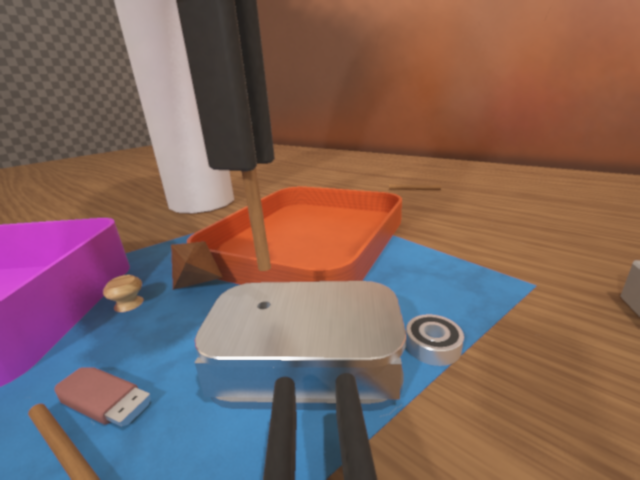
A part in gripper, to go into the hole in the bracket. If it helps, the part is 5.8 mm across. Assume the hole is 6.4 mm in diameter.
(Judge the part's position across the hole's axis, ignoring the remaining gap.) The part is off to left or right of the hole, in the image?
Right
